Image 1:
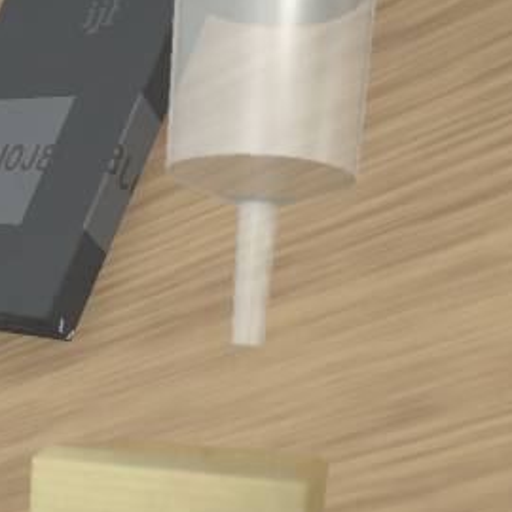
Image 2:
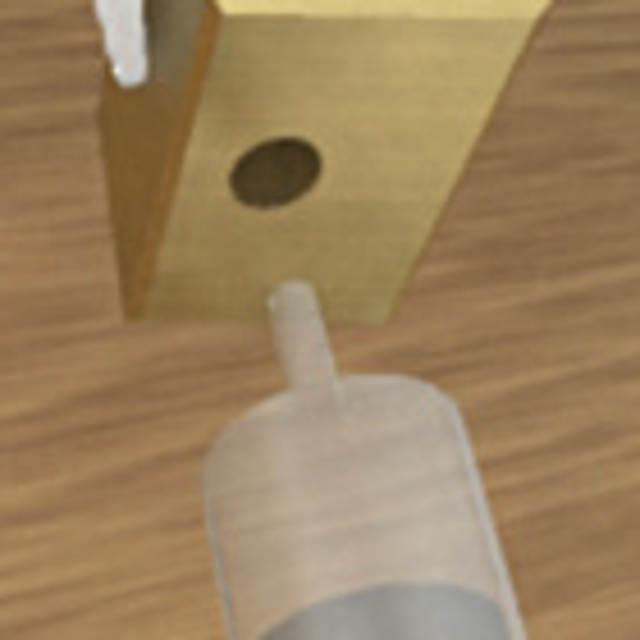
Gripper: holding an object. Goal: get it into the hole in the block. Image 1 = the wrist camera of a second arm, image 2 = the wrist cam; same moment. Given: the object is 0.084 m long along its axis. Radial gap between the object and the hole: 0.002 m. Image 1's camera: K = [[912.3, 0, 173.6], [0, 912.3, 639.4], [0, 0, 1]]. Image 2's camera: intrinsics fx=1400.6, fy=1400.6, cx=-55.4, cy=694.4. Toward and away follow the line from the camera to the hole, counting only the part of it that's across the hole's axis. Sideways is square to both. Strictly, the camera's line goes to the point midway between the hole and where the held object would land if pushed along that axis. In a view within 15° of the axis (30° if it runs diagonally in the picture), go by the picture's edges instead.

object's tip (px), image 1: [247, 345]
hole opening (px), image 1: [234, 454]
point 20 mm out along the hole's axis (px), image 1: [251, 280]
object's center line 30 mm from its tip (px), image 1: [269, 64]
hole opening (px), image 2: [275, 174]
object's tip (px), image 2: [290, 296]
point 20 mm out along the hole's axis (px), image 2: [310, 341]
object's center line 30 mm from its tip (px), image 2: [355, 575]
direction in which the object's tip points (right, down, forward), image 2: [-0.06, -0.88, 0.46]
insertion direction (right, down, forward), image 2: [-0.05, -0.90, 0.44]
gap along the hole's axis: 13 mm
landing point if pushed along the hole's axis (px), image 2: [269, 192]
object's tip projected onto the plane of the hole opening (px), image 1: [237, 453]
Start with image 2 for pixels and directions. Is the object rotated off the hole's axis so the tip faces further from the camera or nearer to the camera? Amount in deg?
further, 1°
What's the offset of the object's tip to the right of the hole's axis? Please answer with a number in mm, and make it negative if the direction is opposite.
-1
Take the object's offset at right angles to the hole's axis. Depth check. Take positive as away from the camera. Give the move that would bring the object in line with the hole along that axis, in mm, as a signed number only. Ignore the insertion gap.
-2
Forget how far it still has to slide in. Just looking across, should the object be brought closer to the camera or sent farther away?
closer
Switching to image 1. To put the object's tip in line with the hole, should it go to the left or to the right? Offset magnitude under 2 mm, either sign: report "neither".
neither
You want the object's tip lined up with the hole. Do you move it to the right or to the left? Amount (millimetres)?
0 mm
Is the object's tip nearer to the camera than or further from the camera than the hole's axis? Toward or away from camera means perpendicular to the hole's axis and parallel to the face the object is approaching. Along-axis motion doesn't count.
further
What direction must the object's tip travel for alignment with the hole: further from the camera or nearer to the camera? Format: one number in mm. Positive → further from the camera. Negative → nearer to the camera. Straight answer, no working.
-2
